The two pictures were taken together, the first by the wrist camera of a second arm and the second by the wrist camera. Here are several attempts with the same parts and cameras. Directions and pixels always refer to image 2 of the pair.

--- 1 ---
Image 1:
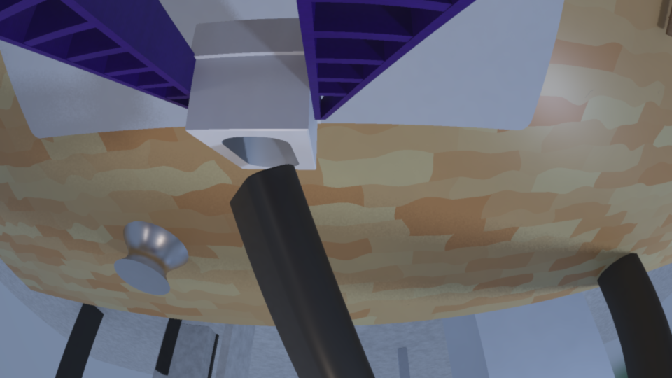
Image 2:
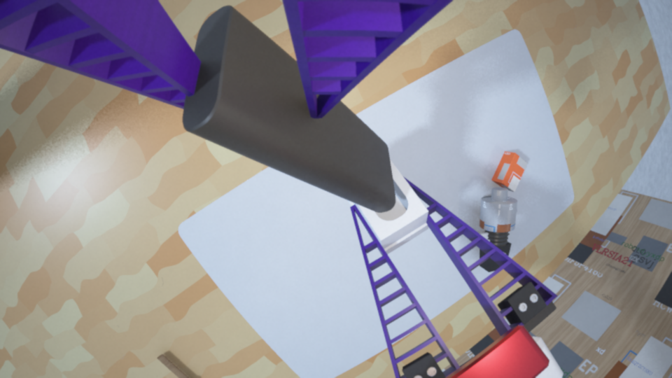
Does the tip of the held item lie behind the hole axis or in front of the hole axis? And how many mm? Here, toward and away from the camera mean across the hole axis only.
1.0 mm behind

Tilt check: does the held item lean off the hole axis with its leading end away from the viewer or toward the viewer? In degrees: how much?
8 degrees away

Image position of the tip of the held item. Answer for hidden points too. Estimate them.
(379, 175)

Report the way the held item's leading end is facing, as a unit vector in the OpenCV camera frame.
[0.48, 0.25, 0.84]

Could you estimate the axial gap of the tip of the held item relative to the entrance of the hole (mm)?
9.9

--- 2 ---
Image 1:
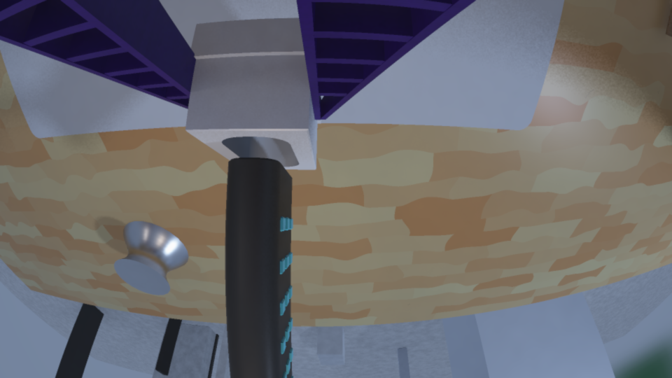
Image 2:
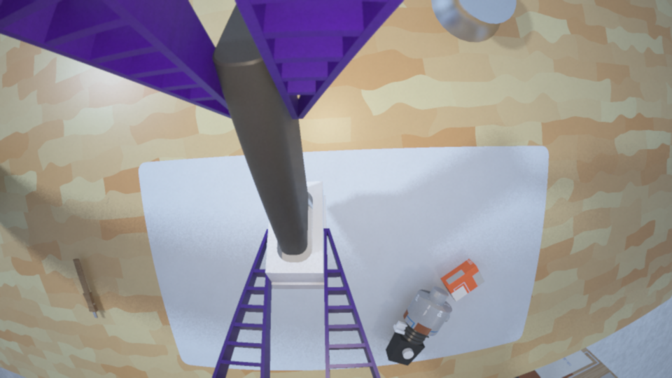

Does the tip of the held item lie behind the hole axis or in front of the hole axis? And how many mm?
0.0 mm

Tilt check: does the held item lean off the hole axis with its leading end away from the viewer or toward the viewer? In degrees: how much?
0 degrees

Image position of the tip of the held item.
(294, 220)

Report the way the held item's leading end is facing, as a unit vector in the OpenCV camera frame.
[-0.02, 0.54, 0.84]

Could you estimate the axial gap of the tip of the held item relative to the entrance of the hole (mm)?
4.8

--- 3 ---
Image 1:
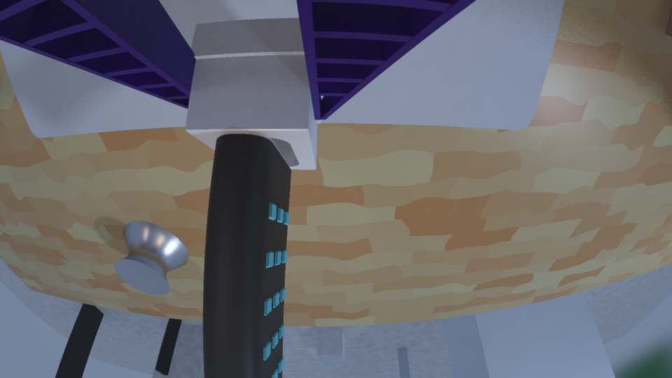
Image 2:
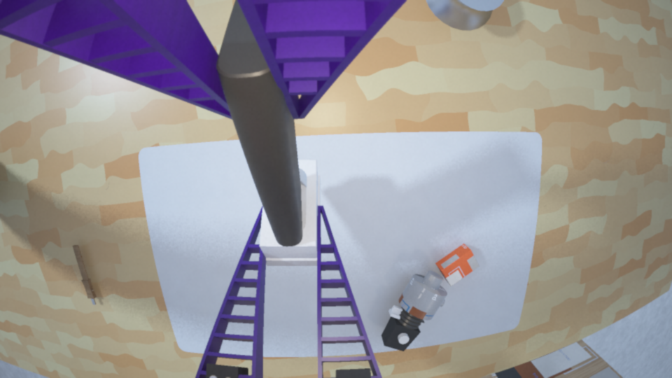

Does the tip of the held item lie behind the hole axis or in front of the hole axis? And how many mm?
8.6 mm in front

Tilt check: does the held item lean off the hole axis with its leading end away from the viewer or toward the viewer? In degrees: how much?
4 degrees away

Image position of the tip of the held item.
(288, 211)

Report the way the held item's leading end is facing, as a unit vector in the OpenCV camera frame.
[-0.05, 0.49, 0.87]

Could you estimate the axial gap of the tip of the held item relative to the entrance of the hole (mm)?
2.2

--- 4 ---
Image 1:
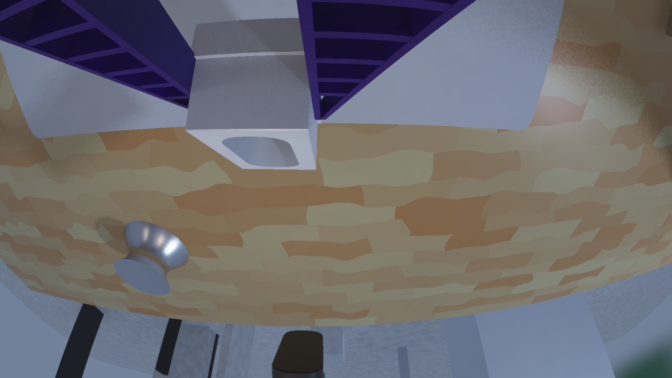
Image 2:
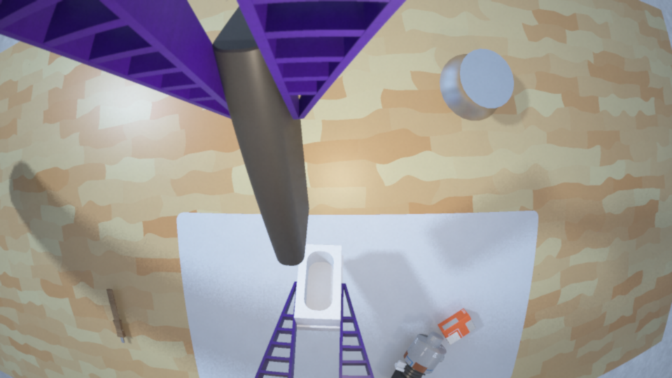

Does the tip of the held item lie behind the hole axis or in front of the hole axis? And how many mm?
4.5 mm behind

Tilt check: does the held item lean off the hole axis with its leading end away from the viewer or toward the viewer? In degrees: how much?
2 degrees away

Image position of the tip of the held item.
(293, 231)

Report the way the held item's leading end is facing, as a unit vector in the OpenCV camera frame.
[-0.02, 0.61, 0.79]

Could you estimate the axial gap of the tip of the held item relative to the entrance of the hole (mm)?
63.4

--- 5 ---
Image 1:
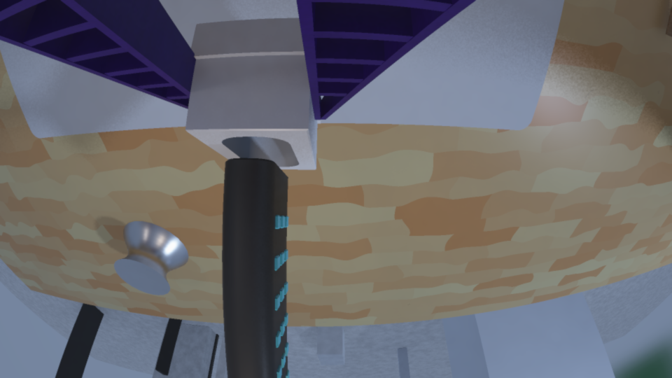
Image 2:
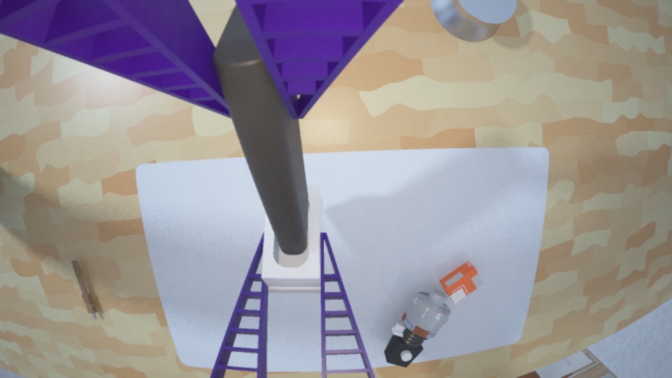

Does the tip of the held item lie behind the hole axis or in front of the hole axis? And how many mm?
2.4 mm behind

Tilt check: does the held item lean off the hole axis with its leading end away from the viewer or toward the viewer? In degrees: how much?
0 degrees

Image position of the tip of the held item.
(294, 220)

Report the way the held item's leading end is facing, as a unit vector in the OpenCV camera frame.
[-0.02, 0.54, 0.84]

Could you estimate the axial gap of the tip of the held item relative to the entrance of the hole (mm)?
4.2

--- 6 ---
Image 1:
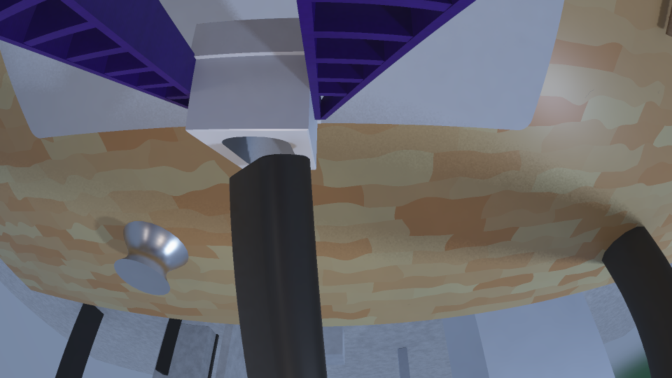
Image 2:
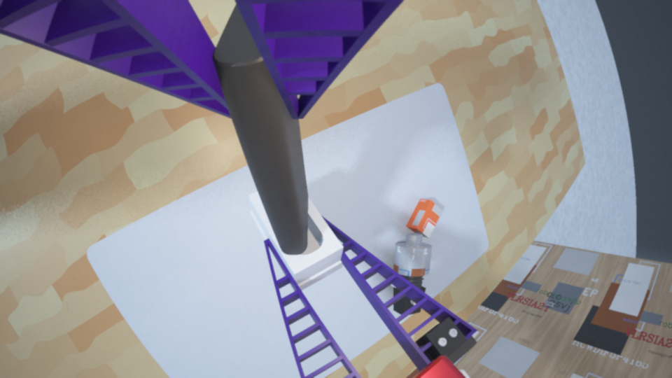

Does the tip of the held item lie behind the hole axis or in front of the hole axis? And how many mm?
3.1 mm in front

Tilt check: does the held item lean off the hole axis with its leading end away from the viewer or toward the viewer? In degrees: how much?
3 degrees away

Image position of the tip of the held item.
(294, 220)

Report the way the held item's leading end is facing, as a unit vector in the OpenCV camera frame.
[-0.02, 0.54, 0.84]

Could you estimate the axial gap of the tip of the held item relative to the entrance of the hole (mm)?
5.0
